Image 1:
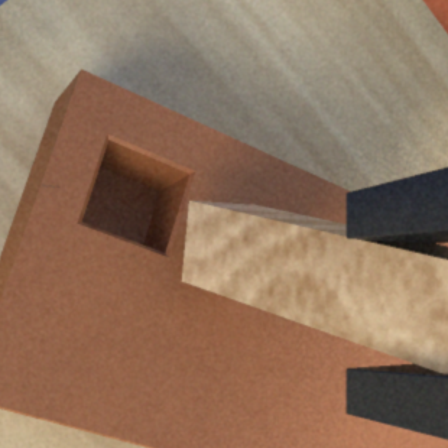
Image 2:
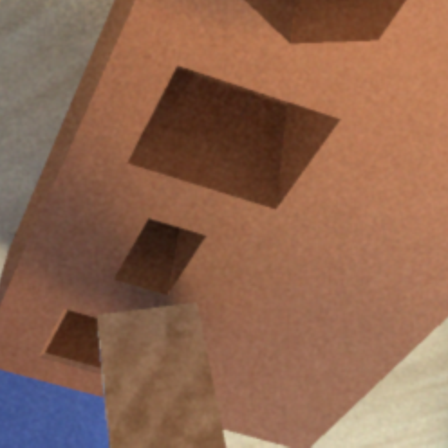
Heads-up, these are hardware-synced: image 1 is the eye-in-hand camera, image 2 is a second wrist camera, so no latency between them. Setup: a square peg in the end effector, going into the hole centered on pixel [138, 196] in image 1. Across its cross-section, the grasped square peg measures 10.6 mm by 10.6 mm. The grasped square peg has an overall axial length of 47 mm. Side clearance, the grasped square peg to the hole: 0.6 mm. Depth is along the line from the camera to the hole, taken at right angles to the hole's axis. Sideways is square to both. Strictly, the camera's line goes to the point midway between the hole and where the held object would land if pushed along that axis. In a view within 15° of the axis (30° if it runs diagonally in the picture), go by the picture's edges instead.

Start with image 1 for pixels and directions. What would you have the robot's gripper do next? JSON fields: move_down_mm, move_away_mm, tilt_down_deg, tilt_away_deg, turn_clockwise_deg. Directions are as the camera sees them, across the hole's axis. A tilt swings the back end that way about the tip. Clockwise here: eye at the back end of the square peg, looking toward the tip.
{"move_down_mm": -9.9, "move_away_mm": -5.9, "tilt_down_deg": -20, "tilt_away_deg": -5, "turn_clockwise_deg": 19}
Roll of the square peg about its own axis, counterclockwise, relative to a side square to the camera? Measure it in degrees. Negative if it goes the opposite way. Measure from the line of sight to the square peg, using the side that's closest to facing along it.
11.6
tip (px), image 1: [219, 242]
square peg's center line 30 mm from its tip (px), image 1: [373, 285]
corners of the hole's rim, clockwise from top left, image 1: [109, 138], [191, 173], [166, 252], [82, 221]
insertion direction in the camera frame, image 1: [-0.50, 0.07, 0.86]
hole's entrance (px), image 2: [103, 348]
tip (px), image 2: [148, 343]
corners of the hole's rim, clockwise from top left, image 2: [67, 312], [165, 339], [136, 381], [43, 356]
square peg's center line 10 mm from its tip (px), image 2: [160, 418]
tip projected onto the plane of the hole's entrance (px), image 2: [154, 311]
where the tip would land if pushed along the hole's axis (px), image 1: [208, 245]
